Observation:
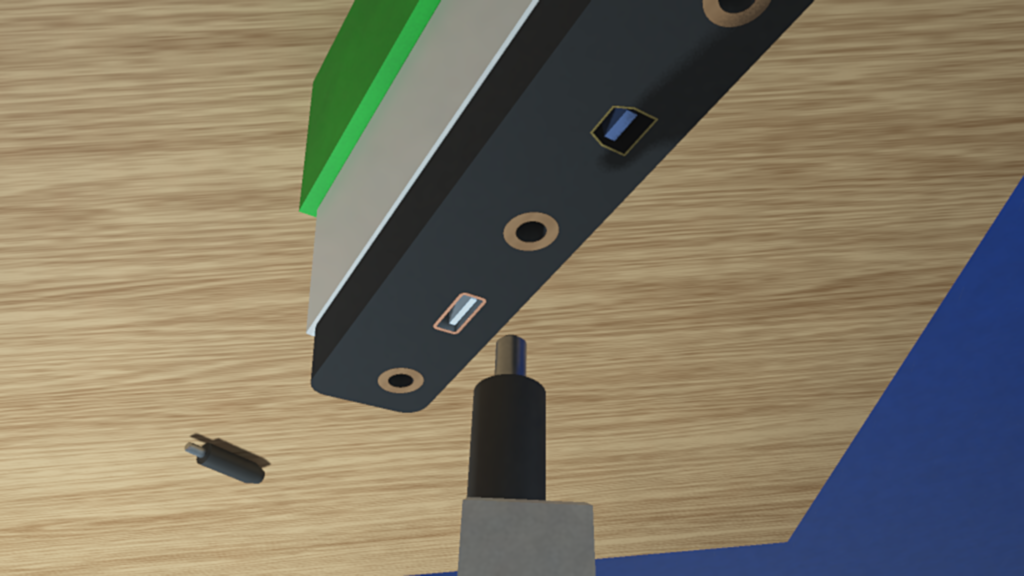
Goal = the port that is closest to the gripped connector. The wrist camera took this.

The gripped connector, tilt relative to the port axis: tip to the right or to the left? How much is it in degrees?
6° right

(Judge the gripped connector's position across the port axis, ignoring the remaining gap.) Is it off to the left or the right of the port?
left

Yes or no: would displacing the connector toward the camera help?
Yes

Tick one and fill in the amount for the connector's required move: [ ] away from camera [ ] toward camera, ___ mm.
Toward camera, 2 mm

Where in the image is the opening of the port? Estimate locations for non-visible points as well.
(531, 231)

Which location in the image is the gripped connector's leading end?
(511, 340)

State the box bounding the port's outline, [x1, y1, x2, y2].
[515, 220, 546, 242]

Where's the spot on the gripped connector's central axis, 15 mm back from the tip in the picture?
(509, 414)

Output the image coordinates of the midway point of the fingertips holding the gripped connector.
(519, 555)

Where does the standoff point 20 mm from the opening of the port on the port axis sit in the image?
(542, 313)

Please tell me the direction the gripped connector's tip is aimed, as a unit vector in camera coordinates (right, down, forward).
[0.02, -0.78, 0.63]

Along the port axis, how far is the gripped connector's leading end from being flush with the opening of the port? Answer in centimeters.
2.4 cm

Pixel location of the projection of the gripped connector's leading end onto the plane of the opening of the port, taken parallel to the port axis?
(501, 242)

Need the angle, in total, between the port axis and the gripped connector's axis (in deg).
6
